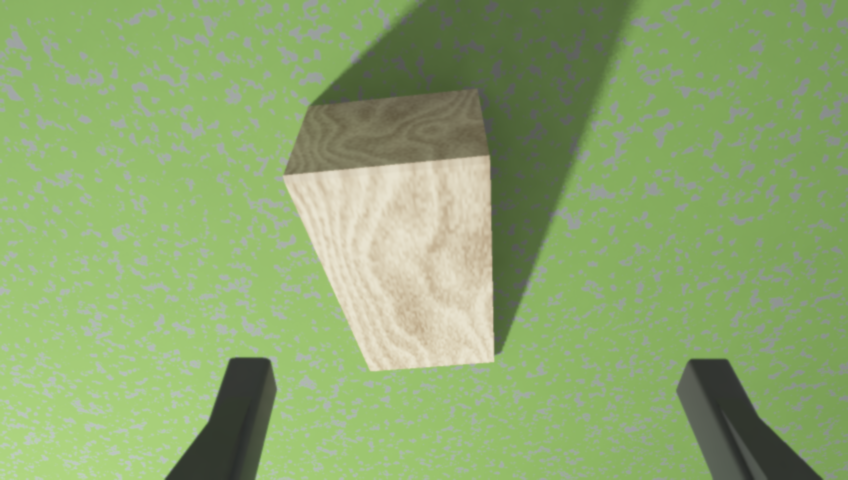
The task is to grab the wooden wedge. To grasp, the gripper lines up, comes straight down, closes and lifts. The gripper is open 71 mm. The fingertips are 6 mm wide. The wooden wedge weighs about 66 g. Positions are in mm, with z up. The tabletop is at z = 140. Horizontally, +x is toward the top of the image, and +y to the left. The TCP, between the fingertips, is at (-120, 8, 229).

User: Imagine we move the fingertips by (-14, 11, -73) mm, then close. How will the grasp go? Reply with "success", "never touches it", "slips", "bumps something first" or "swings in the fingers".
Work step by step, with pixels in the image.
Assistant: Open fingertips: (296, 208) and (543, 209)
Their height above the table: 15 mm
Way in: clear.
The fingers overlap it by 16 mm from their tips.
Width at the pads: 48 mm
Once gripped, the pads press on it about 5° from head-on.
Weight: about 66 g
Center of mass: (408, 236), 12 mm horizontally from the middle of where it's gripped
The pads can hold that.
Answer: success

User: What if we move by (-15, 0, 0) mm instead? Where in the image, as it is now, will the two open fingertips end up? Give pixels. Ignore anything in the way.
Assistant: (286, 426) and (659, 427)
